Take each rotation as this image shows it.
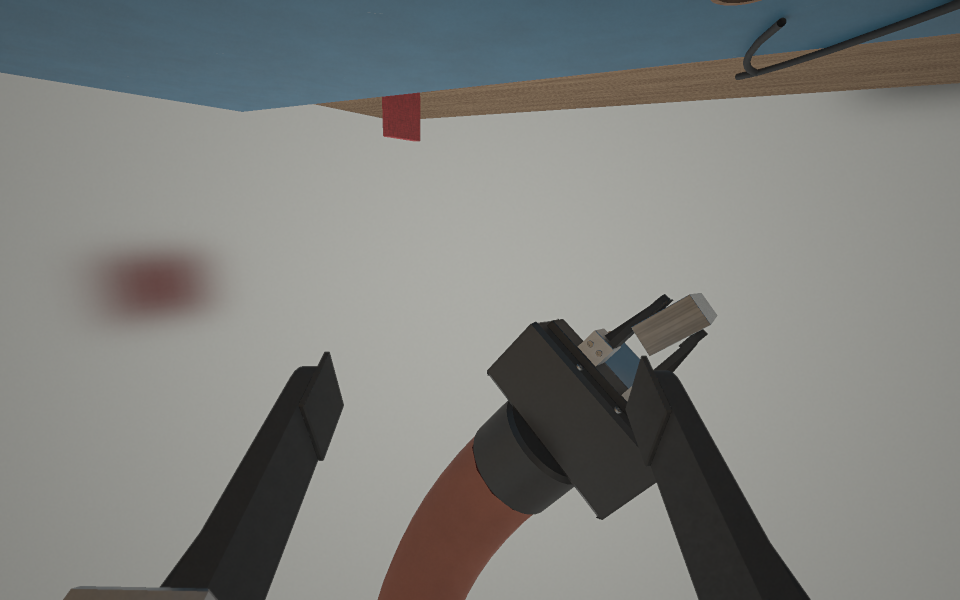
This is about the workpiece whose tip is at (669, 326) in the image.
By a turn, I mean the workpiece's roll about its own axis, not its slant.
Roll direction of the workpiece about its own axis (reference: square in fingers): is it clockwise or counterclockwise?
clockwise
